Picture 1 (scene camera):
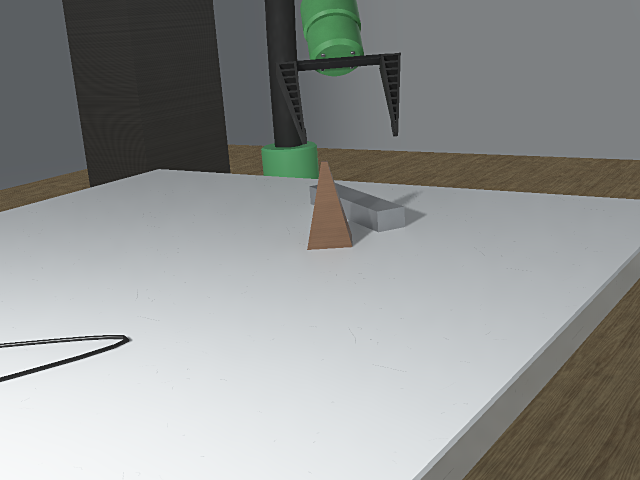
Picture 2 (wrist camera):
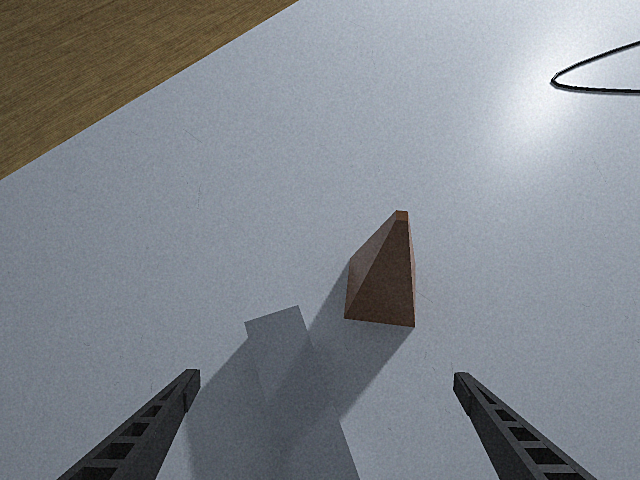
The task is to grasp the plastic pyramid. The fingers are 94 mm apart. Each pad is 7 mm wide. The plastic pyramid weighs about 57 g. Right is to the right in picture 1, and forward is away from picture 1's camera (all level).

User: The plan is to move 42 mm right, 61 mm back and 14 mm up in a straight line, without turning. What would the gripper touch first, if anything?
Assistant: Nothing
